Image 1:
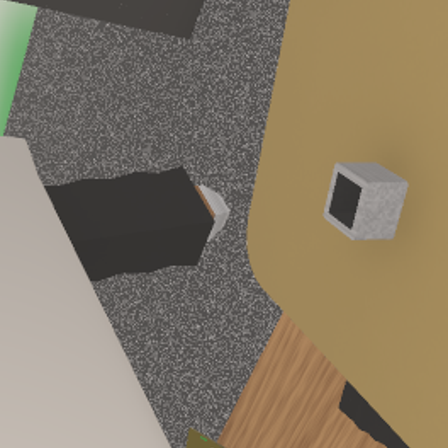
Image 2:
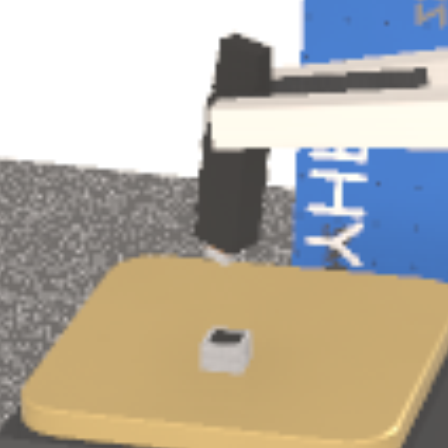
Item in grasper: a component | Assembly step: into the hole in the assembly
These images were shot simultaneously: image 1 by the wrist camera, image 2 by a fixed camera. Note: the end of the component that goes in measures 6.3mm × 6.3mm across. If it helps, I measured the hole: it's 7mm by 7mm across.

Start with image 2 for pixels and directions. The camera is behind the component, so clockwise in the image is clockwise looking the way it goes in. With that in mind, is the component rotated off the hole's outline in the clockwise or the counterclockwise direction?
It's rotated off in the clockwise direction.

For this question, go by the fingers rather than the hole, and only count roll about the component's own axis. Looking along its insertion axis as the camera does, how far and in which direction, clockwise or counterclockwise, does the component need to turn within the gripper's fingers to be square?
It needs to turn 23° counterclockwise in the fingers.

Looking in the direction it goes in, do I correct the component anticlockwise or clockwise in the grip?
anticlockwise

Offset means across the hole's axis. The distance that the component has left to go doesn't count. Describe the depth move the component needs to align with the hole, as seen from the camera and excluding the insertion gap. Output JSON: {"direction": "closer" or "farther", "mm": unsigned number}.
{"direction": "farther", "mm": 1.4}

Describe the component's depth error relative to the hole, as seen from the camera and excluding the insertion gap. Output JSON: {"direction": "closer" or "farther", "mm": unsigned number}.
{"direction": "closer", "mm": 1.4}

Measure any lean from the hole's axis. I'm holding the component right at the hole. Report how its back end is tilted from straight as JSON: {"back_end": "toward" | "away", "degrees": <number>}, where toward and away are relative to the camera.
{"back_end": "toward", "degrees": 6}

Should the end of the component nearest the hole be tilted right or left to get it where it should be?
right

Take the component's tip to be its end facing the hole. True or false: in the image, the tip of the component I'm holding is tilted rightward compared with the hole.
False
